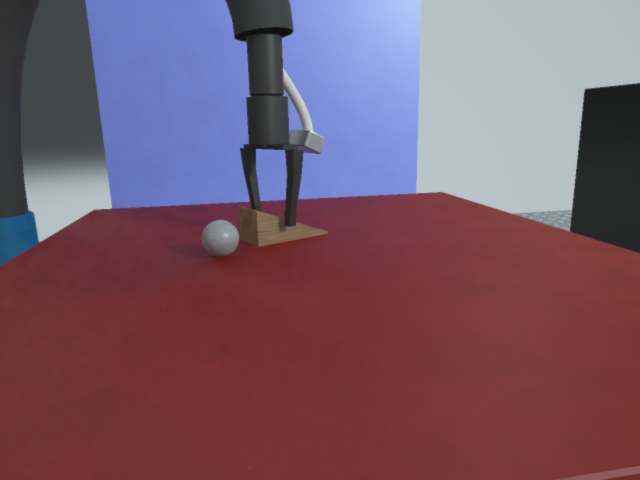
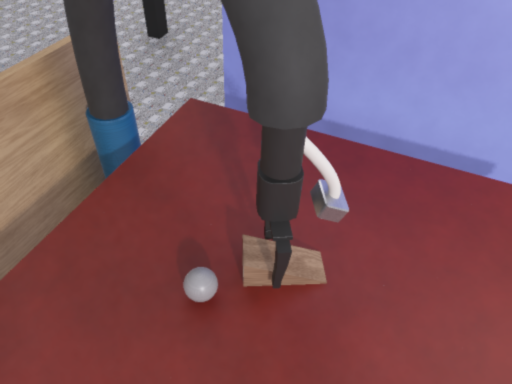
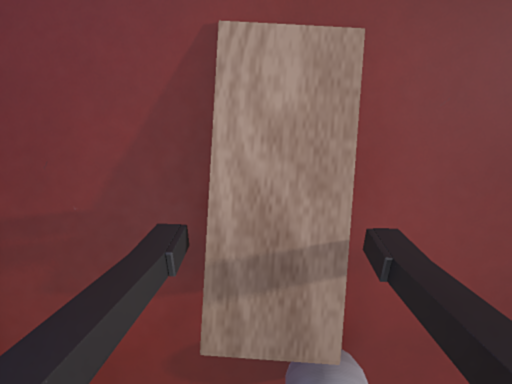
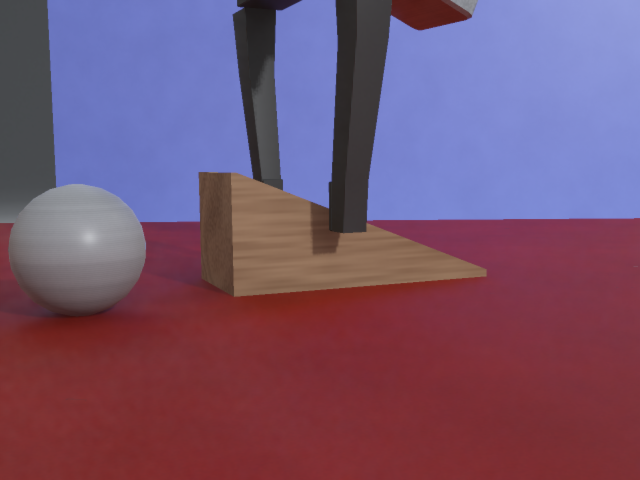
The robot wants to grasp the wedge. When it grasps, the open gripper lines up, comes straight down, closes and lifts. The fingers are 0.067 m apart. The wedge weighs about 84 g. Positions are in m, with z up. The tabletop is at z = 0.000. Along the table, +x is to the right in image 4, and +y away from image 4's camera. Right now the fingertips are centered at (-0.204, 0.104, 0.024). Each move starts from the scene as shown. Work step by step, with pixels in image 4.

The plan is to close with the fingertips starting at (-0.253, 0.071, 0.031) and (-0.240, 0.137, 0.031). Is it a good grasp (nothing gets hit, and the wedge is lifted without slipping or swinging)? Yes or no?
Open fingertips: (170, 214) and (227, 204)
Their height above the table: 0.031 m
Way in: clear.
The fingers overlap it by 0.015 m from their tips.
They meet a corner or a slope.
That's too steep for friction to hold.
Answer: No

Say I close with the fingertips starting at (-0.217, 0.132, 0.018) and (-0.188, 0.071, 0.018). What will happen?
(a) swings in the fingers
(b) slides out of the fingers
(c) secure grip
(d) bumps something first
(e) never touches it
Open fingertips: (277, 232) and (344, 246)
Their height above the table: 0.018 m
Way in: clear.
The fingers overlap it by 0.016 m from their tips.
Width at the pads: 0.050 m
Once gripped, the pads press on it head-on.
Weight: about 84 g
Center of mass: (307, 243), 0.002 m horizontally from the middle of where it's gripped
The pads can hold that.
Answer: c

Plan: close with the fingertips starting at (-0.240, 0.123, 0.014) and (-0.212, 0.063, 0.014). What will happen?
Open fingertips: (224, 242) and (282, 259)
Their height above the table: 0.014 m
Way in: clear.
The fingers overlap it by 0.029 m from their tips.
Width at the pads: 0.050 m
Once gripped, the pads press on it head-on.
Weight: about 84 g
Center of mass: (307, 243), 0.026 m horizontally from the middle of where it's gripped
The pads can hold that.
Answer: It's held firmly, and lifts cleanly.

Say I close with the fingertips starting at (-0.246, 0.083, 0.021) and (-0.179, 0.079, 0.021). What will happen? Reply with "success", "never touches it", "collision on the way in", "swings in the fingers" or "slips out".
Open fingertips: (196, 236) and (368, 235)
Their height above the table: 0.021 m
Way in: clear.
The fingers overlap it by 0.025 m from their tips.
They meet a corner or a slope.
That's too steep for friction to hold.
Answer: slips out

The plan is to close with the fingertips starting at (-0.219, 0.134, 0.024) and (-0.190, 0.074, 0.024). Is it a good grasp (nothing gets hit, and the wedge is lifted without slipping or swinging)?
Open fingertips: (274, 219) and (340, 230)
Their height above the table: 0.024 m
Way in: clear.
The fingers overlap it by 0.010 m from their tips.
Width at the pads: 0.050 m
Once gripped, the pads press on it head-on.
Weight: about 84 g
Center of mass: (307, 243), 0.002 m horizontally from the middle of where it's gripped
The pads can hold that.
Answer: Yes

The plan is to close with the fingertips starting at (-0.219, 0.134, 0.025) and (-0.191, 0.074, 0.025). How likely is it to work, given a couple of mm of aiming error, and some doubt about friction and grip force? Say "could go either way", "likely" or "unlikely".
Open fingertips: (272, 216) and (338, 226)
Their height above the table: 0.025 m
Way in: clear.
The fingers overlap it by 0.009 m from their tips.
Width at the pads: 0.050 m
Once gripped, the pads press on it head-on.
Weight: about 84 g
Center of mass: (307, 243), 0.002 m horizontally from the middle of where it's gripped
The pads can hold that.
Answer: likely

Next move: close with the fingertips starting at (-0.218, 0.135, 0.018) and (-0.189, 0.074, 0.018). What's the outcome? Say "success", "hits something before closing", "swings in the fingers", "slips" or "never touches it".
Open fingertips: (276, 231) and (342, 244)
Their height above the table: 0.018 m
Way in: clear.
The fingers overlap it by 0.015 m from their tips.
Width at the pads: 0.050 m
Once gripped, the pads press on it head-on.
Weight: about 84 g
Center of mass: (307, 243), 0.001 m horizontally from the middle of where it's gripped
The pads can hold that.
Answer: success
